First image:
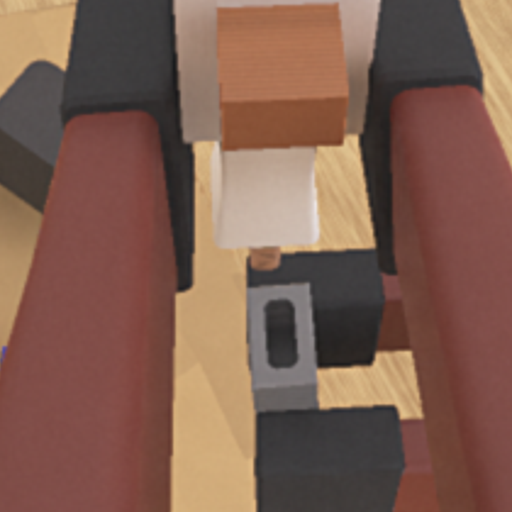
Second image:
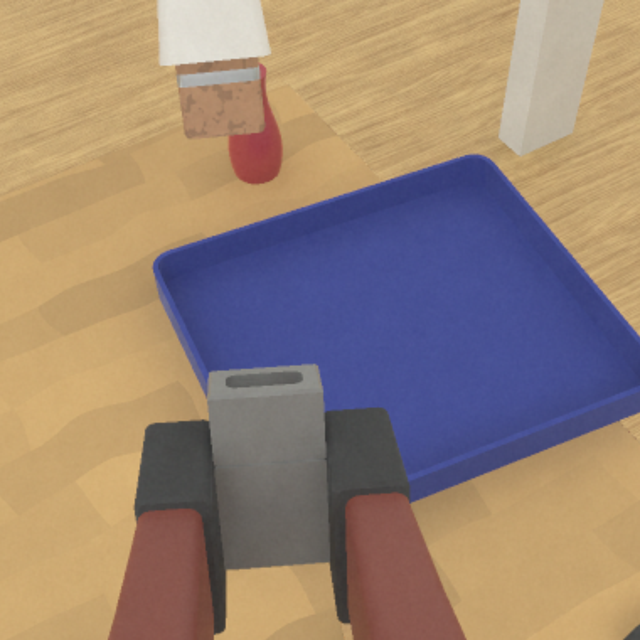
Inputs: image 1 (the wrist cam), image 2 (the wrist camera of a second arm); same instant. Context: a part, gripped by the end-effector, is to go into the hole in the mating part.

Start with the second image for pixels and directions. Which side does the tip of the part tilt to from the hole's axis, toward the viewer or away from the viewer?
Away
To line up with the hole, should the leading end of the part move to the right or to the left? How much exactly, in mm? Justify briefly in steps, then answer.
Tip at (225, 132), hole at (264, 379)
Gap along the axis ≈ 27.7 mm
Pushed straight in, it lands at (245, 377)
Its miss has a component of 18.2 px to the left
Scale that way ≈ 8.53 px/mm
Offset = 18.2 / 8.53 = 2.1 mm
So: Right, 2.1 mm
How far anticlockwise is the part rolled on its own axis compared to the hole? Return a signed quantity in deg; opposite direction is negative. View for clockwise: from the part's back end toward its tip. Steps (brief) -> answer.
Across its tip, its midline runs from (187, 136) to (263, 128)
Matched to the hole, that would run from (187, 136) to (263, 128)
So it's rolled about 0°
So: 0
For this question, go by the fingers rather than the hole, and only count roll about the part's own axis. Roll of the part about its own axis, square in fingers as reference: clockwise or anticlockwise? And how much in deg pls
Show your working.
Across its tip, its midline runs from (187, 136) to (263, 128)
Square in the fingers, that would run from (187, 136) to (263, 128)
So it's rolled about 0°
So: 0 deg
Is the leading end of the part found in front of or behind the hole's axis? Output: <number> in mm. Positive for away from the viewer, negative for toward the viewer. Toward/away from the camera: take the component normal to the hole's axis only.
+0.9
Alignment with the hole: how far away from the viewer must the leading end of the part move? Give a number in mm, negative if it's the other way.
-0.9
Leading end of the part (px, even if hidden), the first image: (262, 234)
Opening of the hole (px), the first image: (280, 333)
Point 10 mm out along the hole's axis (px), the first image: (277, 294)
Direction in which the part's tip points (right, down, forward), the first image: [-0.03, 0.59, 0.81]
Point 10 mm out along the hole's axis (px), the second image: (258, 297)
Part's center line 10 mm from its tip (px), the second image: (212, 29)
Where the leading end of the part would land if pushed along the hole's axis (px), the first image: (274, 350)
